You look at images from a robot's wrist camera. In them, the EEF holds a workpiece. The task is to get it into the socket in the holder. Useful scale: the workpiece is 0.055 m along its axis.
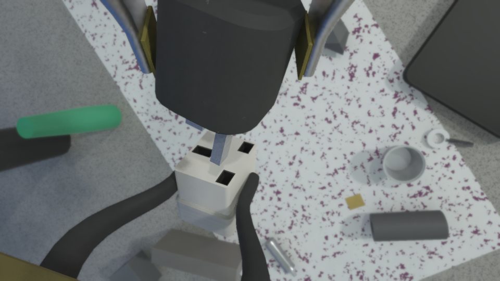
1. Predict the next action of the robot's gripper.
Swing the workpiece's rear end 11° left and 4° farther from the camera, pivoting on its leading end. Twist it 2° counterclockwise, as seen from its rear end. Move the workpiece 2 mm right and 7 mm farther from the camera. Then guide it straight in.
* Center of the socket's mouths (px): (217, 155)
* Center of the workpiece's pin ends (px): (211, 133)
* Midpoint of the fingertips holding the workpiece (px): (229, 62)
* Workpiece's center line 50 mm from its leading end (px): (236, 7)
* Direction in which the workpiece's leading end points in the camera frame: [-0.23, 0.74, 0.63]
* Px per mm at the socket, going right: 2.2
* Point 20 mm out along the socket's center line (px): (216, 119)
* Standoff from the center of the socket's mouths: 18 mm
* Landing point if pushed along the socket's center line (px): (213, 165)
